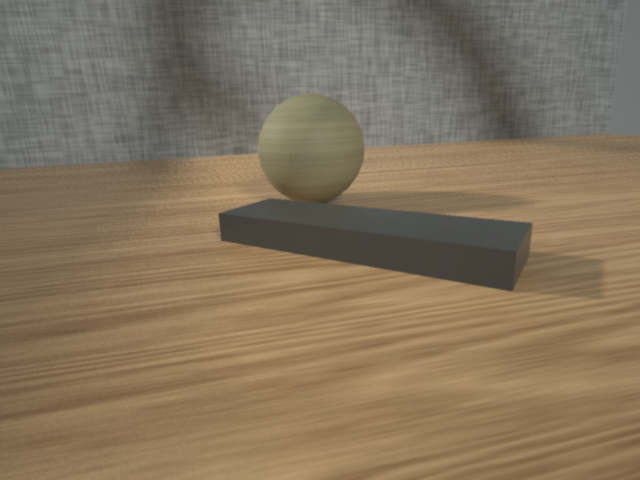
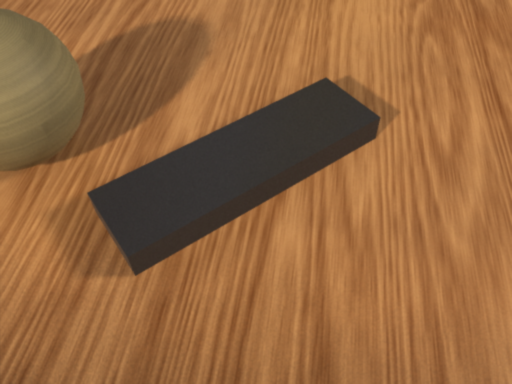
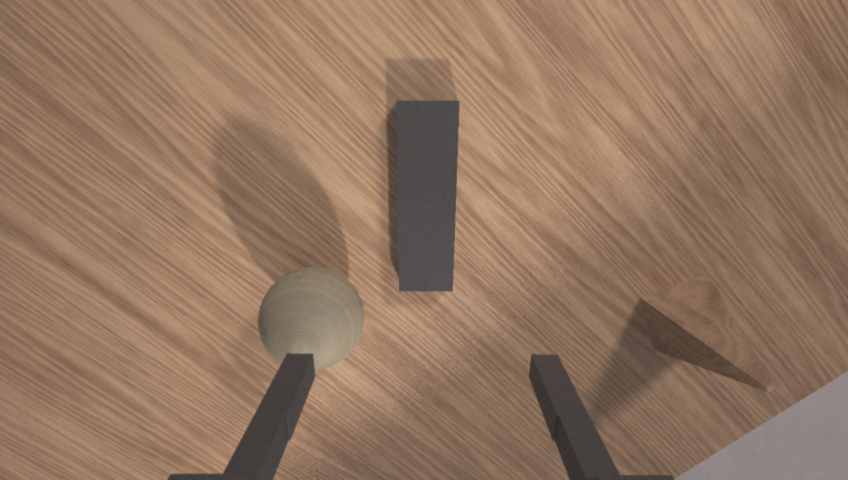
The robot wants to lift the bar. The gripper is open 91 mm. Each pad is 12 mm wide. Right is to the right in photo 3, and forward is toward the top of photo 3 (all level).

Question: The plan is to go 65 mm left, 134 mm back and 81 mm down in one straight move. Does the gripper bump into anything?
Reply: No.
